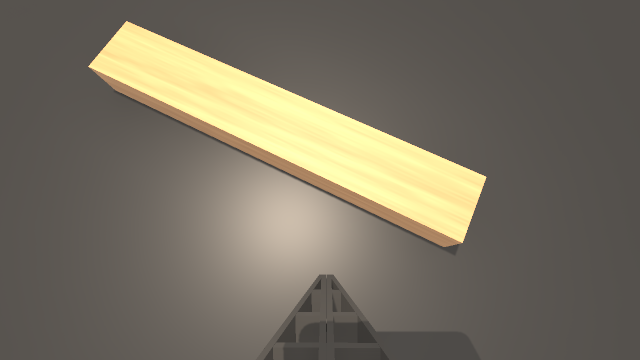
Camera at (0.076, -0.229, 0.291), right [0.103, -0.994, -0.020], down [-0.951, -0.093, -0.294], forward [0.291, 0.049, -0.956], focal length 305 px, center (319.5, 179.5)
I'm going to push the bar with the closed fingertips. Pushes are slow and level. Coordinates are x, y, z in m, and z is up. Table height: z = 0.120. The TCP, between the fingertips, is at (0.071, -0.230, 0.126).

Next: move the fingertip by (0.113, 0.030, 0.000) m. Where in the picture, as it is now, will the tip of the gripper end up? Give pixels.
(296, 87)

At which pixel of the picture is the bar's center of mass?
(276, 127)

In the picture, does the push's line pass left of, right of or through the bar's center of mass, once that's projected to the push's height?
Right of it

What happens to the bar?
It slides, and turns counterclockwise by about 25° (seen from above).
